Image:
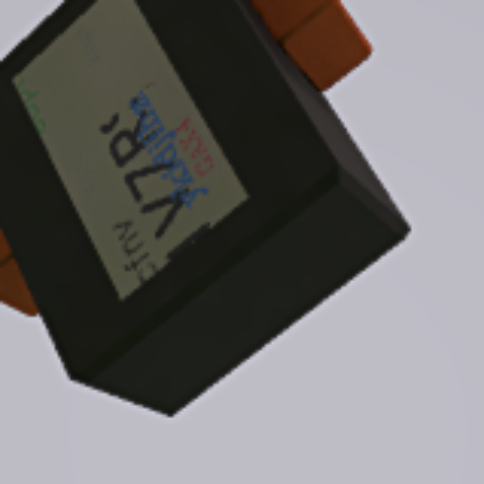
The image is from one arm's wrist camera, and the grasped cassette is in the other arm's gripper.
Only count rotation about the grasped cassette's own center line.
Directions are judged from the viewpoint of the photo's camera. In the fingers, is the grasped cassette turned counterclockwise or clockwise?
Counterclockwise

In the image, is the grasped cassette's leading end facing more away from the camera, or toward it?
Toward
